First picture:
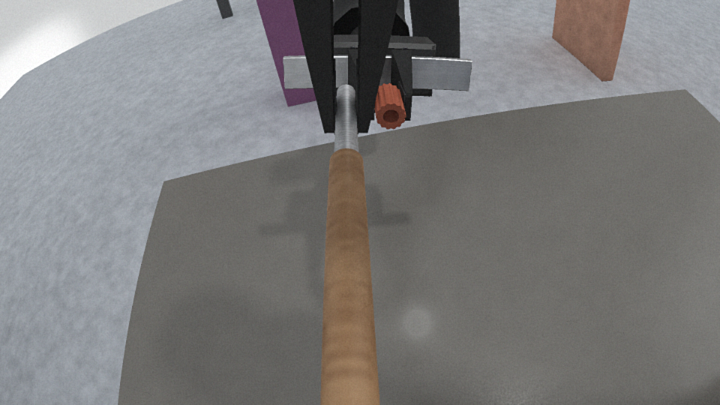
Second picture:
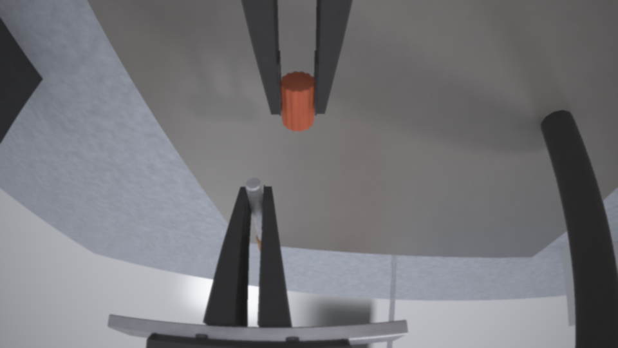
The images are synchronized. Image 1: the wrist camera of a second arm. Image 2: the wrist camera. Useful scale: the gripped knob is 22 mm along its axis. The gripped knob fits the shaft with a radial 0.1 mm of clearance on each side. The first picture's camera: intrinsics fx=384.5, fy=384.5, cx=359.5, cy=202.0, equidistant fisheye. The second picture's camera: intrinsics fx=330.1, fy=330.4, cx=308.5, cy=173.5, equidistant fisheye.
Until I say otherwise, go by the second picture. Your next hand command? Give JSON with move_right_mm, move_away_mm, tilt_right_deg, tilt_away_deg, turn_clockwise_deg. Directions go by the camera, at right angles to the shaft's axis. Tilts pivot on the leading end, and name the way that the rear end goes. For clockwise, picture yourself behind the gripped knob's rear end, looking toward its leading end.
{"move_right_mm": -22.9, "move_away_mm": -18.1, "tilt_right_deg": 0, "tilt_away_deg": 3, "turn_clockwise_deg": 0}
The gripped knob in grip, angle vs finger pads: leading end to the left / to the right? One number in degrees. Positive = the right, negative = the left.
0
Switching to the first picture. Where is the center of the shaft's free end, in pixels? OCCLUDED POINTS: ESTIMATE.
(345, 92)
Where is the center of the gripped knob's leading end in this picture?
(391, 116)
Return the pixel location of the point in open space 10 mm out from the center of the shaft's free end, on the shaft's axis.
(345, 82)
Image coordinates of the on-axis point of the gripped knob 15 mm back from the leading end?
(388, 101)
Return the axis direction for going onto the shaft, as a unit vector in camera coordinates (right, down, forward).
[0.03, 0.64, -0.77]
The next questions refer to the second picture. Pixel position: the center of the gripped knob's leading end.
(298, 120)
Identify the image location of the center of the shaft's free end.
(253, 183)
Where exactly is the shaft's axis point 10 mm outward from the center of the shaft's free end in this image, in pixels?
(250, 168)
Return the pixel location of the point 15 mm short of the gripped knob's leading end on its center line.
(297, 94)
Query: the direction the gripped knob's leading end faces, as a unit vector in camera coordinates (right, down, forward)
[-0.01, 0.60, 0.80]
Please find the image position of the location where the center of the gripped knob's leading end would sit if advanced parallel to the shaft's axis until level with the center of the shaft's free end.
(298, 149)
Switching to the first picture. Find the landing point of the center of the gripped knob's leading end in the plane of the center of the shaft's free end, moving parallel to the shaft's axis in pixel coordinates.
(395, 136)
